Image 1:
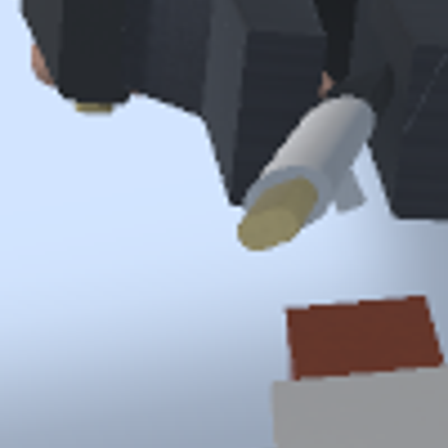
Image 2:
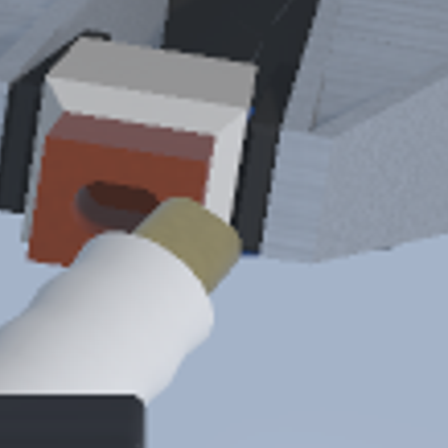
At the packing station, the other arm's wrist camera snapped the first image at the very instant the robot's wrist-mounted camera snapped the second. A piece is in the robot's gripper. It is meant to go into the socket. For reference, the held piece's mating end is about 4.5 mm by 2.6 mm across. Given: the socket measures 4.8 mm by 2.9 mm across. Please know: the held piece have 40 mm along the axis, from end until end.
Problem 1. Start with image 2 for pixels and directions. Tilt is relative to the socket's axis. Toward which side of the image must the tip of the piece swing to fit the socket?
Left
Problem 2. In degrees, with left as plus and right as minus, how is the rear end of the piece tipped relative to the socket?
+17.8°
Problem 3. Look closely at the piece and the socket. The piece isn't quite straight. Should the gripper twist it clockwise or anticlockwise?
anticlockwise
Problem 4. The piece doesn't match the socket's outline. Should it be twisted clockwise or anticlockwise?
anticlockwise
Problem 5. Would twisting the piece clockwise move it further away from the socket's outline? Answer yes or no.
Yes
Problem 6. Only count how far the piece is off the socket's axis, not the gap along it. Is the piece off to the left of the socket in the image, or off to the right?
It's off to the right.
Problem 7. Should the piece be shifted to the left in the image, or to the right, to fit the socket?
It should be shifted to the left.
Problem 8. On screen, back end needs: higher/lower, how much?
Higher, 10.1°
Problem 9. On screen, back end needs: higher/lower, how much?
Higher, 10.1°
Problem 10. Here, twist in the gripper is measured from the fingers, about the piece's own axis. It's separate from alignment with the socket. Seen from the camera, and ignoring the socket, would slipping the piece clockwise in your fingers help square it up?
No
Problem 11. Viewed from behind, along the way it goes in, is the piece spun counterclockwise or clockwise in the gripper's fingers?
clockwise
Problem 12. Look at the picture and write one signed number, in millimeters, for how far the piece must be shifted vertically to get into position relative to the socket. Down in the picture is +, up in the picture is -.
+1.4 mm
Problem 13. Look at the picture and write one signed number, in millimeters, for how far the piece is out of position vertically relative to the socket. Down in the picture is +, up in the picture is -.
-1.4 mm
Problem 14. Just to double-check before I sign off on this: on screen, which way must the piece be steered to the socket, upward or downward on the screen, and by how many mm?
Downward, 1.4 mm
